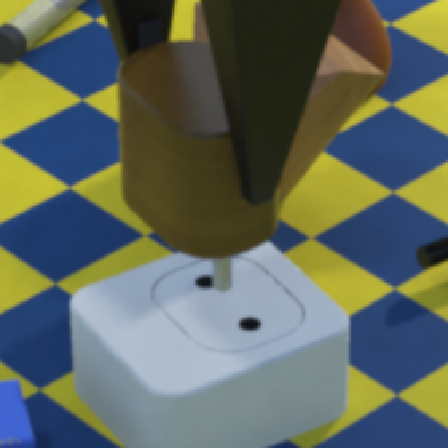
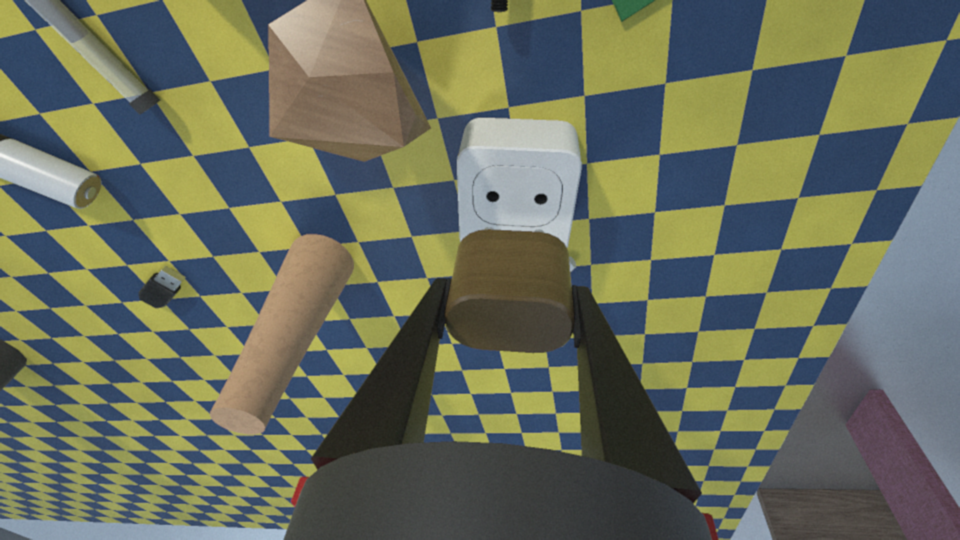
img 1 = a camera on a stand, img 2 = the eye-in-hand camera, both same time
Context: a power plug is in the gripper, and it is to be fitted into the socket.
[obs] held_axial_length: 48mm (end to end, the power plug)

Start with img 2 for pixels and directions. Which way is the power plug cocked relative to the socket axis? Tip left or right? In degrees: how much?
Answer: 0°
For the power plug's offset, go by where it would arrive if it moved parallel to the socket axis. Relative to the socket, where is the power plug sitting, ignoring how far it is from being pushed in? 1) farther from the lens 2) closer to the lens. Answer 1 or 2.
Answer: 1
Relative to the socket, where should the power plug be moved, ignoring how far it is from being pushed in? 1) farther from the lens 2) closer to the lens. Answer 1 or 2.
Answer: 2
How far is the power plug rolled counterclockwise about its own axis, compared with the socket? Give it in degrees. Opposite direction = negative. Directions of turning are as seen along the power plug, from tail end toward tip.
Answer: 0
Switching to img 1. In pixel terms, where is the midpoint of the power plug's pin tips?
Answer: (200, 266)
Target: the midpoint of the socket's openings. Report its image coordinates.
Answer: (227, 302)
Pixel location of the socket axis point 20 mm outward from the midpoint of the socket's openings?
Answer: (226, 231)
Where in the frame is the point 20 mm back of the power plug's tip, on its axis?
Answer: (198, 192)
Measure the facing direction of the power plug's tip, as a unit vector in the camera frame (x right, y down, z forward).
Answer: [-0.01, 0.80, 0.60]
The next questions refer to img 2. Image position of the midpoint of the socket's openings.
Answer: (516, 197)
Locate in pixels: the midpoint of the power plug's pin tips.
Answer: (513, 231)
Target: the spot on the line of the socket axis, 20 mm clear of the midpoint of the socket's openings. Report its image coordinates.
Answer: (515, 228)
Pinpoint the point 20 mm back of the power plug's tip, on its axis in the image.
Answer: (511, 266)
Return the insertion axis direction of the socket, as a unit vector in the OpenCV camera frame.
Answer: [0.09, -0.68, 0.73]
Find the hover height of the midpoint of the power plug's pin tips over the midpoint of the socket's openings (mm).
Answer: 12.8
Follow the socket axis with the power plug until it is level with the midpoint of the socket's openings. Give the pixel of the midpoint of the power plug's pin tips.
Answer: (514, 212)
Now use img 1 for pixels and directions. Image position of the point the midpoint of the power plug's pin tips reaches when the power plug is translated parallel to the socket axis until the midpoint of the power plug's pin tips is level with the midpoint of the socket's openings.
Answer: (201, 312)
